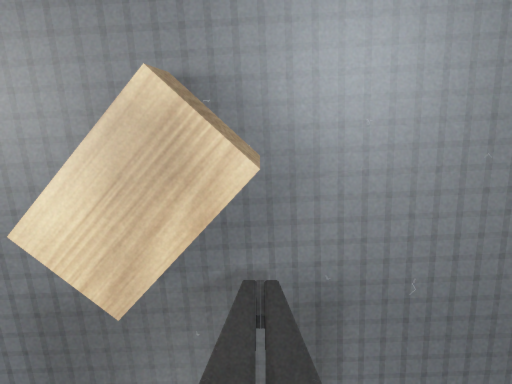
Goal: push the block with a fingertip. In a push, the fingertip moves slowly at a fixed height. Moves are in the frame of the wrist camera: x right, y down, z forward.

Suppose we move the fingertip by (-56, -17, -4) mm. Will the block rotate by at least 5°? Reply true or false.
true
